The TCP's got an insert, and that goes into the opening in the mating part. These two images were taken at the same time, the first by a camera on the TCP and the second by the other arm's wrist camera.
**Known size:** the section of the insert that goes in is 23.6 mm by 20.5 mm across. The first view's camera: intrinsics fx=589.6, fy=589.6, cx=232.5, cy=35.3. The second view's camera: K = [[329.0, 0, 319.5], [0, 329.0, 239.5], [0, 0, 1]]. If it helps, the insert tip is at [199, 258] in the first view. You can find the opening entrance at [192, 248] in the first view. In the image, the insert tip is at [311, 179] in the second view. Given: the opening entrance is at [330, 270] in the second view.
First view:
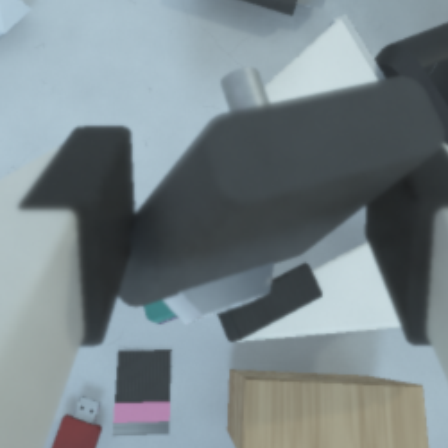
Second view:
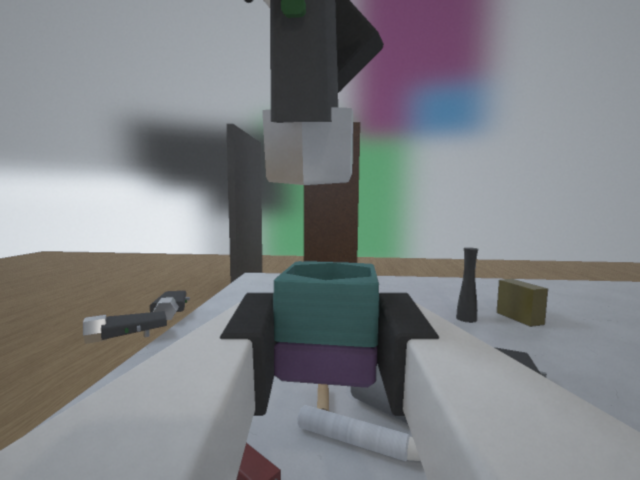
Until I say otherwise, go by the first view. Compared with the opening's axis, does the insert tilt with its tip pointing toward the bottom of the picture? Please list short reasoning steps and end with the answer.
Tip at [199, 258]
50 mm back along its center line: [279, 182]
If it were straight, that would be at [199, 205]
The difference has a component of 26.6 px toward the top of the picture
At about 8.48 px/mm, that's 26.6 / 8.48 = 3.1 mm
Its back end leans asin(3.1 / 50) = 4° that way, so its tip points toward the bottom of the picture
=> yes
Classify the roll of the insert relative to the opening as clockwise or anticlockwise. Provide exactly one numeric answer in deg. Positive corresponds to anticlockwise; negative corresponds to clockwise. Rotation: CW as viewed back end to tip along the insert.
-1
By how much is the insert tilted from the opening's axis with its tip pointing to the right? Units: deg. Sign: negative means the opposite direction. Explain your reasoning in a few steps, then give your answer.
Tip at [199, 258]
50 mm back along its center line: [279, 182]
If it were straight, that would be at [199, 205]
The difference has a component of 81.6 px to the right
At about 8.37 px/mm, that's 81.6 / 8.37 = 9.7 mm
Its back end leans asin(9.7 / 50) = 11° that way, so its tip points to the left
=> -11
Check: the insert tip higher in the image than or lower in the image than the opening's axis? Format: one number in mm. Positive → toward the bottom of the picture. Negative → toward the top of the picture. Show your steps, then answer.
Tip at [199, 258], opening at [192, 248]
Gap along the axis ≈ 23.7 mm
Pushed straight in, it lands at [199, 271]
Its miss has a component of 22.7 px toward the bottom of the picture
Scale that way ≈ 4.63 px/mm
Offset = 22.7 / 4.63 = 4.9 mm
=> 4.9
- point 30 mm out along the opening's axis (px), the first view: [190, 226]
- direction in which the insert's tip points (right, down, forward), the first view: [-0.24, 0.50, 0.83]
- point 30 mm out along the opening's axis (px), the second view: [331, 154]
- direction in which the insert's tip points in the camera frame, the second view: [0.01, 0.96, 0.29]
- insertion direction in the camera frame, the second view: [-0.01, 1.00, 0.09]
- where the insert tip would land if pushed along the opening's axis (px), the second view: [310, 269]
